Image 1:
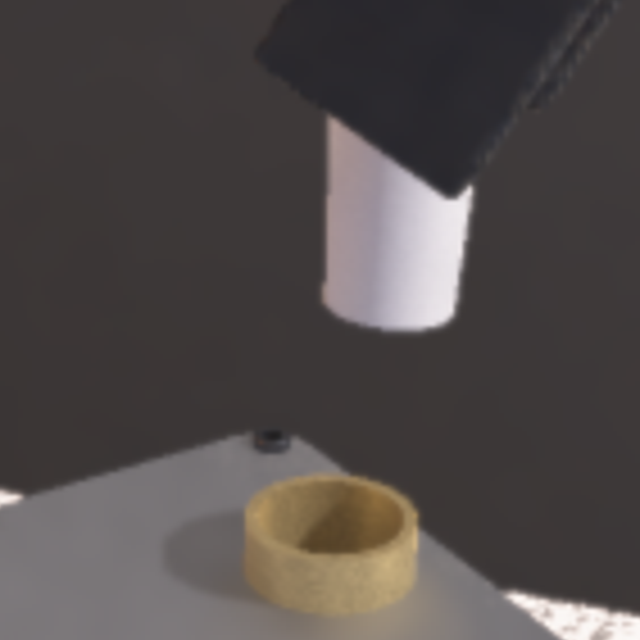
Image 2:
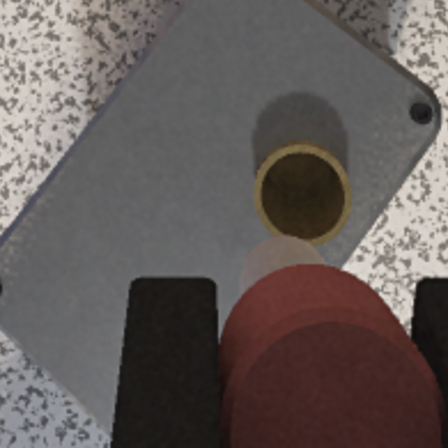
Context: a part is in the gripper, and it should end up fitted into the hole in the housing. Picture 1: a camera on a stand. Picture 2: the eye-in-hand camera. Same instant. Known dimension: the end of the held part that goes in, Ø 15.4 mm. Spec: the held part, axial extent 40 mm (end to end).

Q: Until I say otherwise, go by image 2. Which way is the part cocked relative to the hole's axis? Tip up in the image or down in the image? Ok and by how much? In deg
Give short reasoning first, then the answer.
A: Tip at (284, 282)
30 mm back along its center line: (317, 381)
If it were straight, that would be at (284, 375)
The difference has a component of 5.4 px down in the image
At about 10.34 px/mm, that's 5.4 / 10.34 = 0.5 mm
Its tail end leans asin(0.5 / 30) = 1° that way, so its tip points up in the image
So: 1 deg up

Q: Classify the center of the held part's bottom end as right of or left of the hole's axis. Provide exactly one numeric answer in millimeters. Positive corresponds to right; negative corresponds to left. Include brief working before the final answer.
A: Tip at (284, 282), hole at (302, 195)
Gap along the axis ≈ 28.3 mm
Pushed straight in, it lands at (285, 233)
Its miss has a component of 18.3 px left
Scale that way ≈ 5.36 px/mm
Offset = 18.3 / 5.36 = 3.4 mm
So: -3.4

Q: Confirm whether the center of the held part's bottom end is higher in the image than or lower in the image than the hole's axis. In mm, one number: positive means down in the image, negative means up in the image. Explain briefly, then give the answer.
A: Tip at (284, 282), hole at (302, 195)
Gap along the axis ≈ 28.3 mm
Pushed straight in, it lands at (285, 233)
Its miss has a component of 37.8 px down in the image
Scale that way ≈ 5.64 px/mm
Offset = 37.8 / 5.64 = 6.7 mm
So: 6.7

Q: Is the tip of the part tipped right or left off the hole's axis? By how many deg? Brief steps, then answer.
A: Tip at (284, 282)
30 mm back along its center line: (317, 381)
If it were straight, that would be at (284, 375)
The difference has a component of 33.0 px right
At about 9.47 px/mm, that's 33.0 / 9.47 = 3.5 mm
Its tail end leans asin(3.5 / 30) = 7° that way, so its tip points left
So: 7 deg left
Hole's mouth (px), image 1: (331, 517)
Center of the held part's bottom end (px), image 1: (389, 305)
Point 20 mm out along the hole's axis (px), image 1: (335, 351)
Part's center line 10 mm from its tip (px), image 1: (397, 214)
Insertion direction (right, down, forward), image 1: [0.00, 0.92, 0.38]
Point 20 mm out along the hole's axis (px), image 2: (305, 221)
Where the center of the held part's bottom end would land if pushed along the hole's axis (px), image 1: (381, 544)

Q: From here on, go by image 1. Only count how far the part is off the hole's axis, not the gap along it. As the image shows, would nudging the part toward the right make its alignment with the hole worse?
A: Yes

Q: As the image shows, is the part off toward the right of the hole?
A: Yes
